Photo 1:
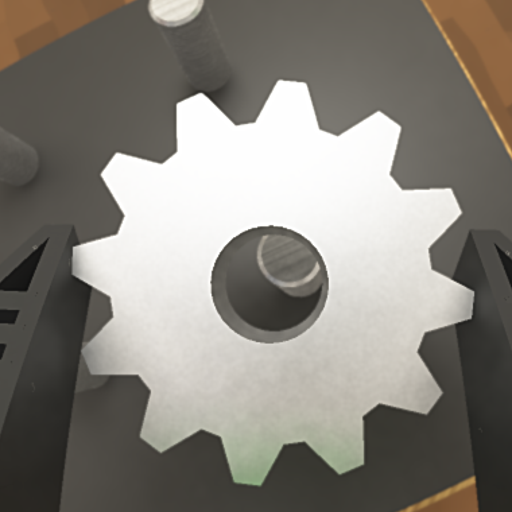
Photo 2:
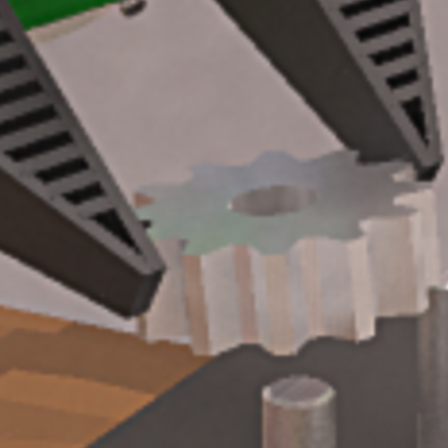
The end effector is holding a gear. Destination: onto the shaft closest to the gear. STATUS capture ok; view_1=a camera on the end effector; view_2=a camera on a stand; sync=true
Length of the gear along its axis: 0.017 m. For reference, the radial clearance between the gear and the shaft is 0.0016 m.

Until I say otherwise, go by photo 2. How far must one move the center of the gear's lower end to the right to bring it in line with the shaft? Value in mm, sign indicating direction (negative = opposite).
3
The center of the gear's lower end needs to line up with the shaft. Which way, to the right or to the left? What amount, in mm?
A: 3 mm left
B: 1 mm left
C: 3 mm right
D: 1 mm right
C
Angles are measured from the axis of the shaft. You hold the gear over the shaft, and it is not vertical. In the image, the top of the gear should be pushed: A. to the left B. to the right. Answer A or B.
B
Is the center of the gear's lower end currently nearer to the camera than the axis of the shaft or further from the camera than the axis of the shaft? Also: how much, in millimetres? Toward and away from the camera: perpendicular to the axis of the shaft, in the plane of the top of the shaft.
further, 6 mm
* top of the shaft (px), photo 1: x=289, y=254
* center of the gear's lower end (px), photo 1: x=273, y=283
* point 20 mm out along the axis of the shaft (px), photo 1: x=280, y=238
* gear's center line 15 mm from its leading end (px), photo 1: x=270, y=284
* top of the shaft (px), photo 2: x=298, y=388
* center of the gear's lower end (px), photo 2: x=283, y=296
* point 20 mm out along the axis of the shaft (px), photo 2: x=298, y=279
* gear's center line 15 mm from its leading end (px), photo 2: x=275, y=213
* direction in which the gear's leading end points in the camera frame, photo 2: [0.06, 0.96, 0.27]
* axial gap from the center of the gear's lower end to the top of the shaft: 14 mm
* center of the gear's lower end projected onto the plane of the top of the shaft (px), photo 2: x=283, y=375
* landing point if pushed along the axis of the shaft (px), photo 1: x=281, y=288
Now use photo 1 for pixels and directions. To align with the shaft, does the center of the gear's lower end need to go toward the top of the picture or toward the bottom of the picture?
up
